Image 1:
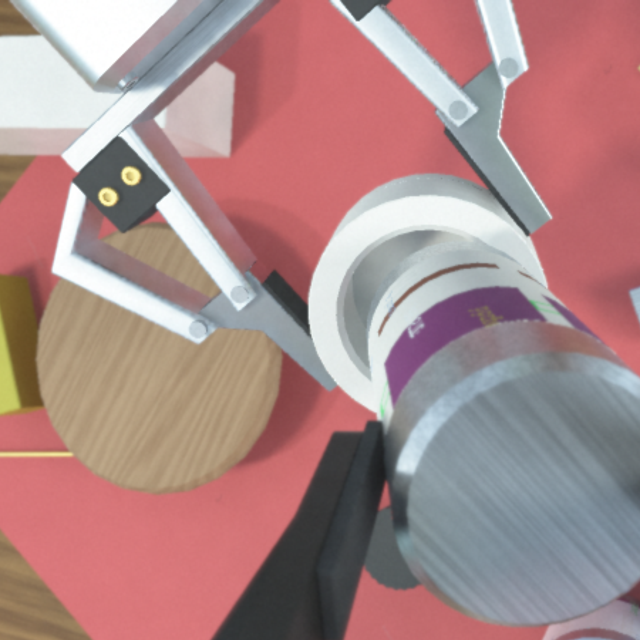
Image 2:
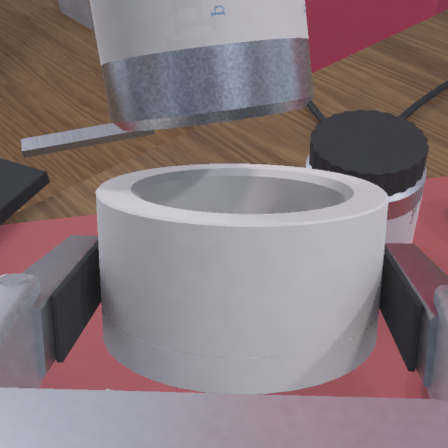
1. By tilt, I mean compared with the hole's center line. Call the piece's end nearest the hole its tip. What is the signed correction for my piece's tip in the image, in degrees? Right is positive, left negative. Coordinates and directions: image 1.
8°
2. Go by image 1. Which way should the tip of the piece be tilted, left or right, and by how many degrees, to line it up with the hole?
Right, 8 degrees
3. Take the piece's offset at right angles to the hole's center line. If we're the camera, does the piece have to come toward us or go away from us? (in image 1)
away from us
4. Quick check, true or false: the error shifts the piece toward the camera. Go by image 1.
True
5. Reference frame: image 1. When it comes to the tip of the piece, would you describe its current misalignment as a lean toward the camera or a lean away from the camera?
Away
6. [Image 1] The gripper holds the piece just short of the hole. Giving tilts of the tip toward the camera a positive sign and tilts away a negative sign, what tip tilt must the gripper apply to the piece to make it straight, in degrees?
+4°
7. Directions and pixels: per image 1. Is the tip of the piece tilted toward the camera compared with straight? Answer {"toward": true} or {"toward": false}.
{"toward": false}
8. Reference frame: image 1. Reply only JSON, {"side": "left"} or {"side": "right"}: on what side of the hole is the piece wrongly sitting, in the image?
{"side": "right"}
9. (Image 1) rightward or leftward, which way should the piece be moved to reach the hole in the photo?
leftward
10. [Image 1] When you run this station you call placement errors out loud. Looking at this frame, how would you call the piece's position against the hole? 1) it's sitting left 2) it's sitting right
2
